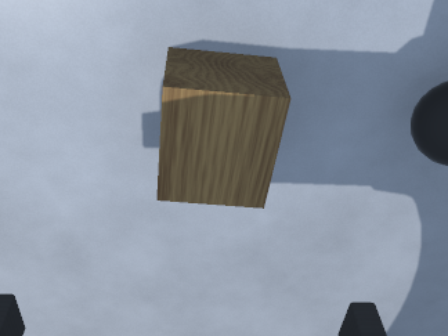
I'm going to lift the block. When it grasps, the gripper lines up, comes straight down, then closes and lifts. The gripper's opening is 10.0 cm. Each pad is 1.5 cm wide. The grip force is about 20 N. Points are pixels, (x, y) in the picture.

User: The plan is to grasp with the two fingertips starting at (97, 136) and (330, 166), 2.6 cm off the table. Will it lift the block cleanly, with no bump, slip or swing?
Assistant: Yes
